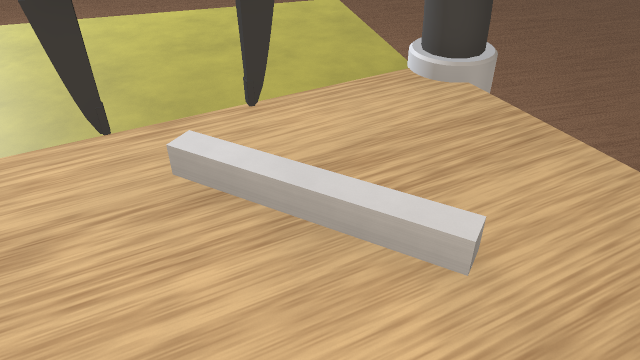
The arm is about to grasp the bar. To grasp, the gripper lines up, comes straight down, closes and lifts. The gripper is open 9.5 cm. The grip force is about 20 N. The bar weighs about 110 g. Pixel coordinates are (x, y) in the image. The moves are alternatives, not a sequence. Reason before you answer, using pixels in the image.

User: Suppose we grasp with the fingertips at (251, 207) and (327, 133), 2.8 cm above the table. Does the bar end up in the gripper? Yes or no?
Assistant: Way in: clear.
Between the pads: nothing. They close 0.3 cm short of it.
Answer: No

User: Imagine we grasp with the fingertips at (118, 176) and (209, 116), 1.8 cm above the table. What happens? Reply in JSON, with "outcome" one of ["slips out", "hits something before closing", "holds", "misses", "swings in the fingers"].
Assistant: Way in: clear.
Between the pads: nothing. They close 0.6 cm to the side of it.
Answer: {"outcome": "misses"}

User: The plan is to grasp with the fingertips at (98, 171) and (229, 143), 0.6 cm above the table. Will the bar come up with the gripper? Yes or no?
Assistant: Way in: clear.
The fingers overlap it by 1.9 cm from their tips.
They only catch its edge, so the first finger pushes it aside.
Answer: No
